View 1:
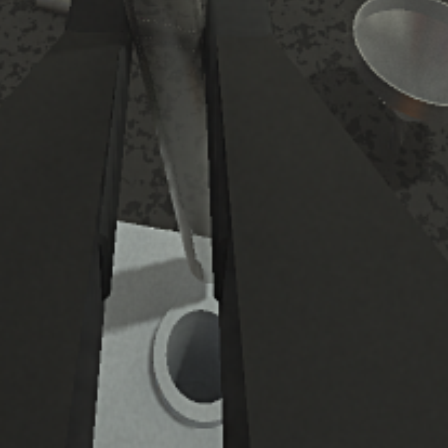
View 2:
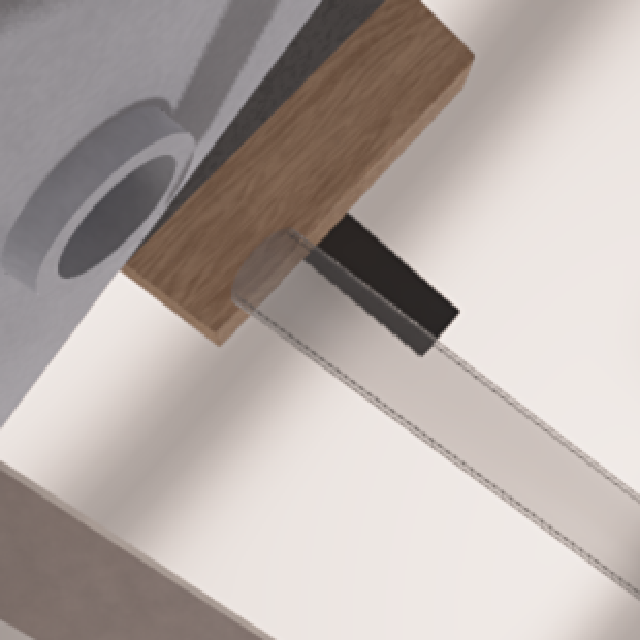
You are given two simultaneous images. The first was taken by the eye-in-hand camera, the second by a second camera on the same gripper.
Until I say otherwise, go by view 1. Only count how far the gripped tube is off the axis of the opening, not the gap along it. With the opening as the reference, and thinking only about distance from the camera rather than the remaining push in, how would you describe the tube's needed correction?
Closer to the camera
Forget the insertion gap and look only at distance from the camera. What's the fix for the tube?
Move it toward the camera.
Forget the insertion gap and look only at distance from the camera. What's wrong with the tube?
Too far from the camera.
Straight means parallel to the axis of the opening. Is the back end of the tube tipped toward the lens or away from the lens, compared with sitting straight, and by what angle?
Toward the lens, 9.1°
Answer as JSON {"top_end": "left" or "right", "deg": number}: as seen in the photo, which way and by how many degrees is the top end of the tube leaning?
{"top_end": "left", "deg": 6.0}
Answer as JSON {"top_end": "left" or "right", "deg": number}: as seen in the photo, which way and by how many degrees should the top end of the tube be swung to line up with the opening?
{"top_end": "right", "deg": 6.0}
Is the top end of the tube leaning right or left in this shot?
Left.
